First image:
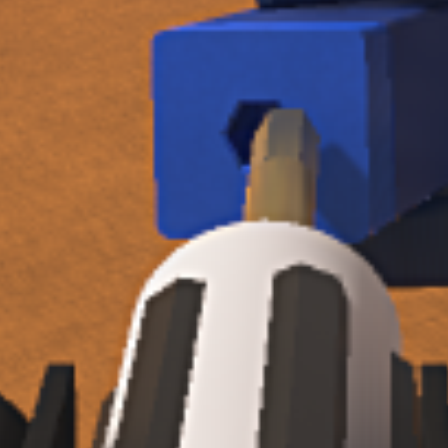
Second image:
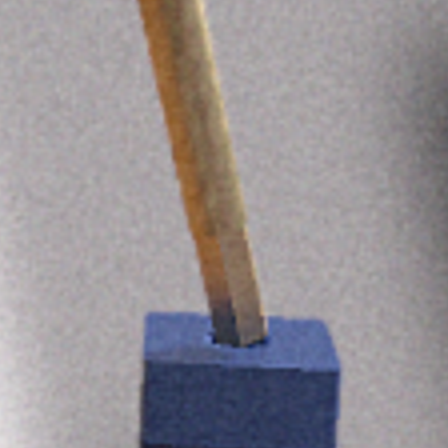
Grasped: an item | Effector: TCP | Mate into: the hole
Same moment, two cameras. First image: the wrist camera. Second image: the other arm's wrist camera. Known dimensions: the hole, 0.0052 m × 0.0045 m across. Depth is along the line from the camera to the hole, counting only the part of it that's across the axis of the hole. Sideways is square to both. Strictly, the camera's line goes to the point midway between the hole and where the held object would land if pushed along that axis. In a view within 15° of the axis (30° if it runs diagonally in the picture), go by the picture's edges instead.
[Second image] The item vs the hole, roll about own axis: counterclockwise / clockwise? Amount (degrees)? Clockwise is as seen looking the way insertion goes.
3 degrees clockwise
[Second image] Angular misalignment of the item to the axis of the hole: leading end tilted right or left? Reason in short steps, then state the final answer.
Leading end at [242, 335]
20 mm back along its center line: [192, 105]
If it were straight, that would be at [255, 84]
The difference has a component of 61.2 px left
At about 13.32 px/mm, that's 61.2 / 13.32 = 4.6 mm
Its rear end leans asin(4.6 / 20) = 13° that way, so its leading end points right
Final answer: right
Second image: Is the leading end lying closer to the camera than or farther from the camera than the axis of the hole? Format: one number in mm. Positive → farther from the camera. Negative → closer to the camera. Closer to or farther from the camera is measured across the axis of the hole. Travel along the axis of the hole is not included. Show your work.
The second image: leading end at [242, 335], hole at [238, 338]
The first image: leading end at [287, 134], hole at [259, 135]
Let g be the gap along the axis, d the offset away from the second image's camera, and s the offset to the right in the second image
s ≈ 0.3 mm
In the second image it looks 0.3 mm out along the axis: 0.97 g + 0.25 d = 0.3
In the first image it looks -1.8 mm out along the axis: 0.33 g + 0.85 d - 0.4 s = -1.8
Solving: g = 0.9 mm, d = -2.3 mm
Final answer: -2.3
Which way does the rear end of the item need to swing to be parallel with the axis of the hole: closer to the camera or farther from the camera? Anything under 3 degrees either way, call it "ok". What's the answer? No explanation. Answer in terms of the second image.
farther
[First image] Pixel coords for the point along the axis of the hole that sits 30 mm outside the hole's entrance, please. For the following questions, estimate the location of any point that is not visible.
[105, 199]
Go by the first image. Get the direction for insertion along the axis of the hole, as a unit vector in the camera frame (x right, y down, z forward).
[0.26, -0.02, 0.97]
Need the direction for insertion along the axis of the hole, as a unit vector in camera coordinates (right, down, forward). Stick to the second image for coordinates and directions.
[-0.02, 0.98, 0.19]
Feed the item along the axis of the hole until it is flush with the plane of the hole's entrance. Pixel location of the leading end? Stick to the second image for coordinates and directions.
[241, 346]
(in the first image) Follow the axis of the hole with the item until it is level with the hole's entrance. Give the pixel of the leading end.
[290, 133]
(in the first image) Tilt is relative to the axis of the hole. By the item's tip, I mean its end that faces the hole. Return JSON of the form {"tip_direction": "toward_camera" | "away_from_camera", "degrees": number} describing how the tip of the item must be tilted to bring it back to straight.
{"tip_direction": "toward_camera", "degrees": 8}
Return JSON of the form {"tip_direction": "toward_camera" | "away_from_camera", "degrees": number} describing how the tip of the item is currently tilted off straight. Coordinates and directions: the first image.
{"tip_direction": "away_from_camera", "degrees": 8}
